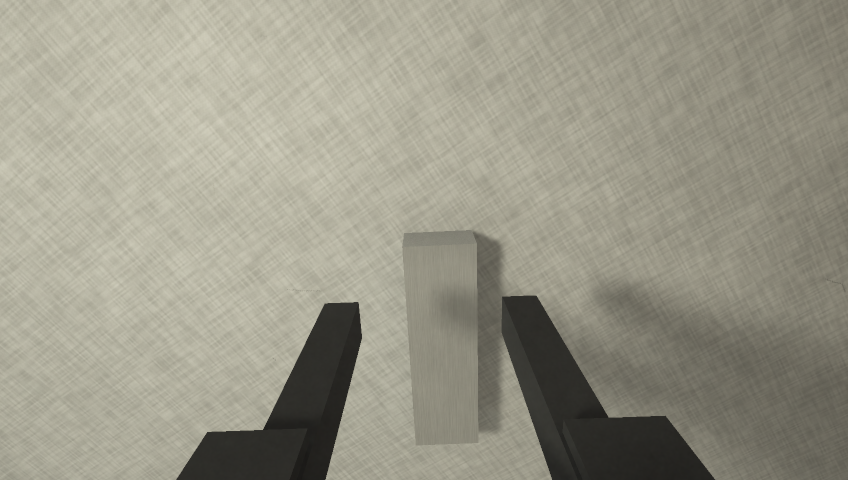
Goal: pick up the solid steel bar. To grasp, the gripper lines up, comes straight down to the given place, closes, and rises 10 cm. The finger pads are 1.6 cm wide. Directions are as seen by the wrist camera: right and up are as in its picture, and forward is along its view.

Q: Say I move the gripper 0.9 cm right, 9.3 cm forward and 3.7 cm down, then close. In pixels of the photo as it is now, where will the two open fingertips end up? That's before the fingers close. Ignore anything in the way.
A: [397, 348] and [488, 344]

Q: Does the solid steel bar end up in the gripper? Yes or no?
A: Yes

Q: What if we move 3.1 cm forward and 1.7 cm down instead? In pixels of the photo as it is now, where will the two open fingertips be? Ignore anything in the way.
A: [370, 340] and [489, 336]

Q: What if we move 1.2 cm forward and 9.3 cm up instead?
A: [365, 103] and [496, 97]
